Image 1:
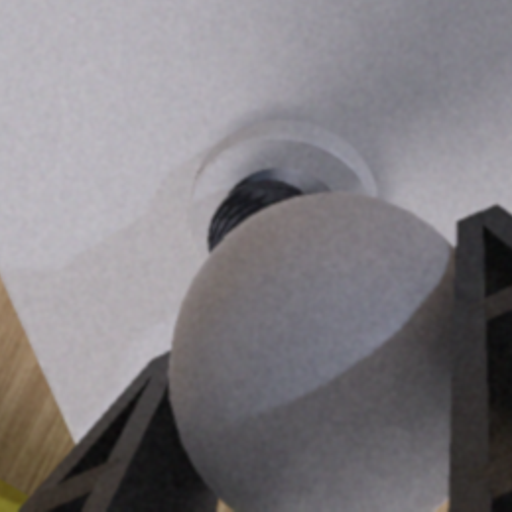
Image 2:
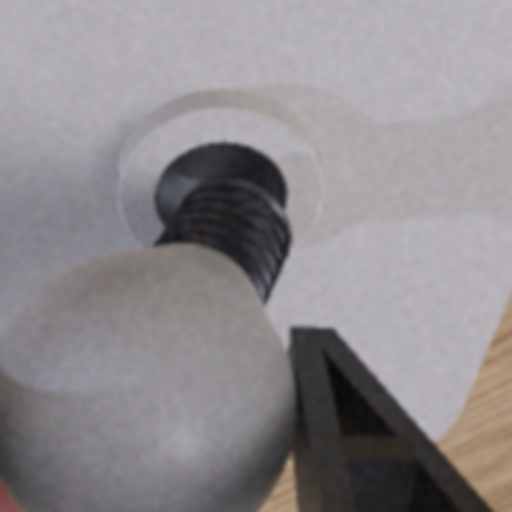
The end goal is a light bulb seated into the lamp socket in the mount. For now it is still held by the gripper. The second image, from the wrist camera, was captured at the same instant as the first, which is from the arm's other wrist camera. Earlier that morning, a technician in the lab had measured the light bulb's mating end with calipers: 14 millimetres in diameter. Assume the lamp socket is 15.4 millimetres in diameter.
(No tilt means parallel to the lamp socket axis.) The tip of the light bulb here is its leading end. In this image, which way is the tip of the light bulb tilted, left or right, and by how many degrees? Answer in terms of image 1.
Left, 16 degrees
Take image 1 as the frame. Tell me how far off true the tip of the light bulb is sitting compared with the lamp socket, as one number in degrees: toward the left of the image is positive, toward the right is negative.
16°
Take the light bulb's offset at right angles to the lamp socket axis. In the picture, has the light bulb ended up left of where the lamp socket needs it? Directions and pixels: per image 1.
Yes
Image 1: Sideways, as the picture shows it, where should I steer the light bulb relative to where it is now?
Further right
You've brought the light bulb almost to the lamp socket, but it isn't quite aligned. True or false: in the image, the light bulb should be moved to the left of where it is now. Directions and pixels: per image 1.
False
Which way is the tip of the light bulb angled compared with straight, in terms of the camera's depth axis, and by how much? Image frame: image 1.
Away from the camera, 13°
